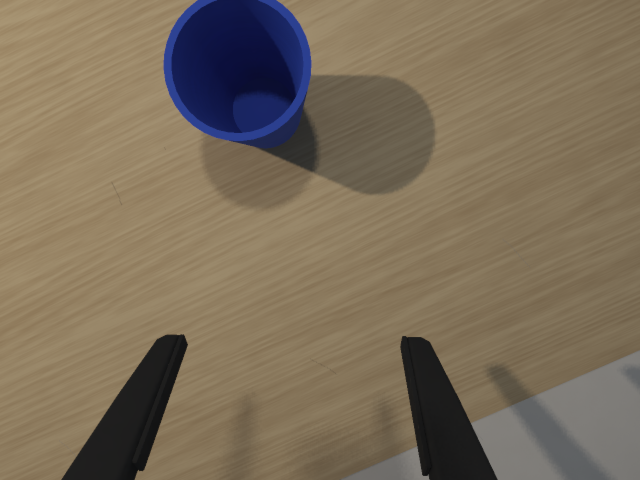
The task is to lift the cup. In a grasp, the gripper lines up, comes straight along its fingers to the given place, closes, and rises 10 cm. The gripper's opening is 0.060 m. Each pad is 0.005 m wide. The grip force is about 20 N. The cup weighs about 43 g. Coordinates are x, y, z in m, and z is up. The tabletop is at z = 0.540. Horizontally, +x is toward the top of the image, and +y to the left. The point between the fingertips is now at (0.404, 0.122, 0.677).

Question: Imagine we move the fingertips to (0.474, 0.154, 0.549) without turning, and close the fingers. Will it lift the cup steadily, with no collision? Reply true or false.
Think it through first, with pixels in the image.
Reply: Open fingertips: (210, 158) and (308, 158)
Their height above the table: 0.009 m
Way in: clear.
Between the pads: nothing. They close 0.005 m to the side of it.
Answer: false

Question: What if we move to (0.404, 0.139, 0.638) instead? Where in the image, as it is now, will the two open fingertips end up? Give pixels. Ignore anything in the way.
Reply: (180, 306) and (336, 307)

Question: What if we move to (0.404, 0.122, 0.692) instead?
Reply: (161, 359) and (411, 361)
